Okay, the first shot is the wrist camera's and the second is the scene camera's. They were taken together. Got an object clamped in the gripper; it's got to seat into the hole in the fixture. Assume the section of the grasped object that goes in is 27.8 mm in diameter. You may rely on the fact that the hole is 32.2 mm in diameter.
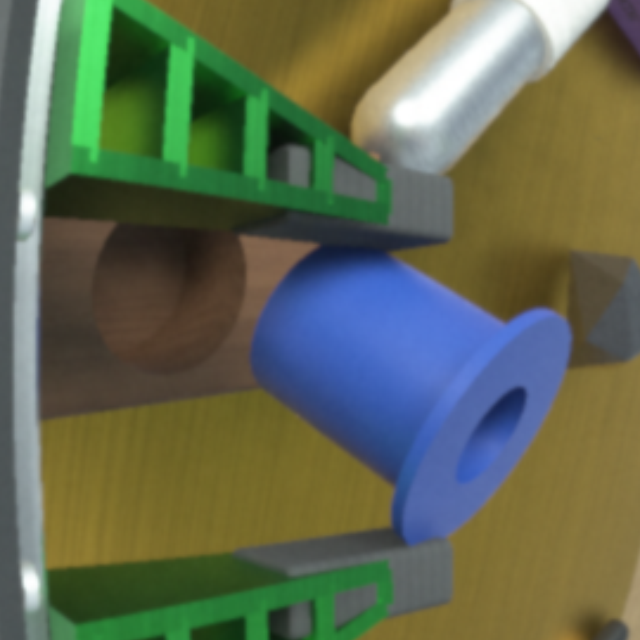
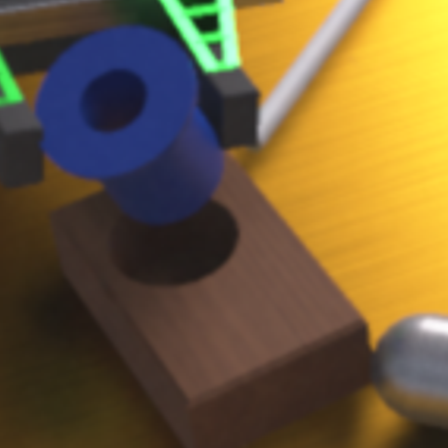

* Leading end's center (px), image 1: (317, 317)
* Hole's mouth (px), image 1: (173, 285)
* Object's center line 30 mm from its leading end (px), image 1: (471, 421)
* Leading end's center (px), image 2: (167, 169)
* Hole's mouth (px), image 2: (173, 239)
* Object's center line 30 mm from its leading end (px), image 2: (119, 108)
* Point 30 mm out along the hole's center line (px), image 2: (156, 149)
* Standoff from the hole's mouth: 29.9 mm
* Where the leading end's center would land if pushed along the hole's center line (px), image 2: (184, 258)
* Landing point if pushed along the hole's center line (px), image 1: (207, 288)

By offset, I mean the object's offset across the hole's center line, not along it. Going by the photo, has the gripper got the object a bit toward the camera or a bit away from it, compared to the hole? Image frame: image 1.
A bit away from the camera, 7.4 mm.

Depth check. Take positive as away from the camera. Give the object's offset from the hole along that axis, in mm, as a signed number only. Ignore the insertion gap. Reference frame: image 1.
+7.4

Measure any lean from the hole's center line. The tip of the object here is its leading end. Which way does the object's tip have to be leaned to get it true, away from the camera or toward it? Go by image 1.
Away

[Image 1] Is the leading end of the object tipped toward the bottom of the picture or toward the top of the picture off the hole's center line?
Up

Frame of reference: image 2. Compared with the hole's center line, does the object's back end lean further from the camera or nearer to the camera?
Nearer
